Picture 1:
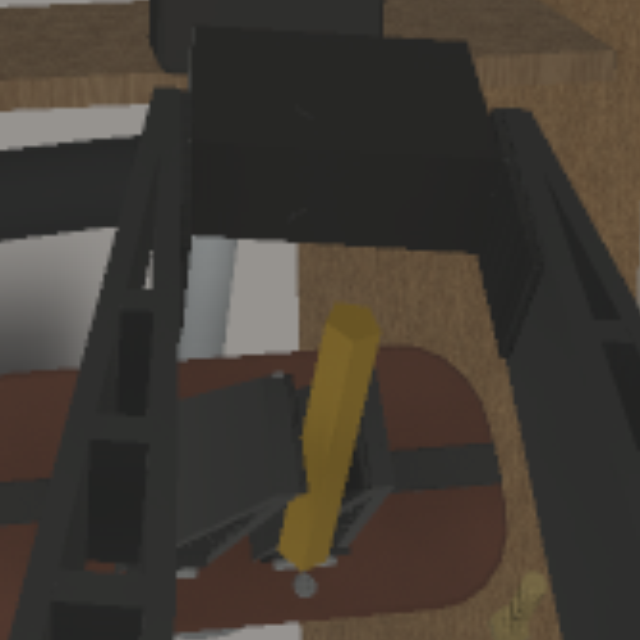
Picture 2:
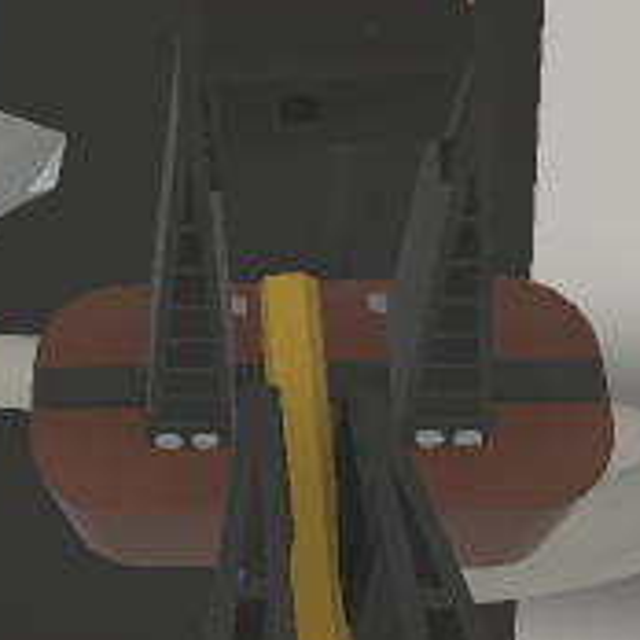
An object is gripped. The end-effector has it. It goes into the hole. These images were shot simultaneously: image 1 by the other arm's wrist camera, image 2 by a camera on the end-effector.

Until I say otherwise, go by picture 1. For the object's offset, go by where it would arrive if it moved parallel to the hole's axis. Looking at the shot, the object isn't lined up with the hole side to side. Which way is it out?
Right
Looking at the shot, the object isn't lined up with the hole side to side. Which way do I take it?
Left
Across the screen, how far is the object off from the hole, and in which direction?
3 mm to the right
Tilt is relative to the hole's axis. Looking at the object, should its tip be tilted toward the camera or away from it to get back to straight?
toward
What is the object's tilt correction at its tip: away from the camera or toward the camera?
The tip needs 8° toward the camera.
